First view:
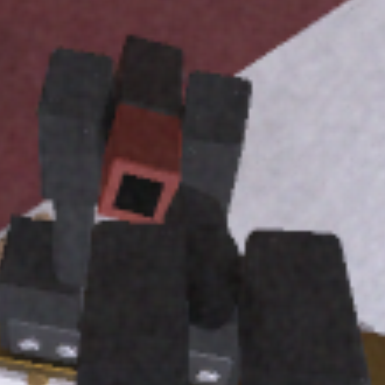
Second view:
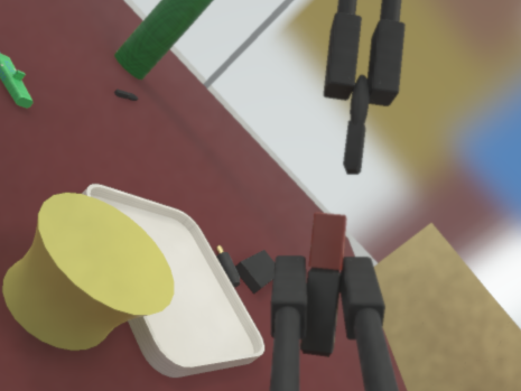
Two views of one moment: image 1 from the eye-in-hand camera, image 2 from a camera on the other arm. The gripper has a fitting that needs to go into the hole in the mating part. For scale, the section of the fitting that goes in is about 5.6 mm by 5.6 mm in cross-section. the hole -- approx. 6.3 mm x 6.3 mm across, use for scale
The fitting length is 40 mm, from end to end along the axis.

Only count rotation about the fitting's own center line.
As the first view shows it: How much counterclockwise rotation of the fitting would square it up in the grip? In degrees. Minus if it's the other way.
23
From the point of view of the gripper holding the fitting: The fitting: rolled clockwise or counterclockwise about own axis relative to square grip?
Clockwise
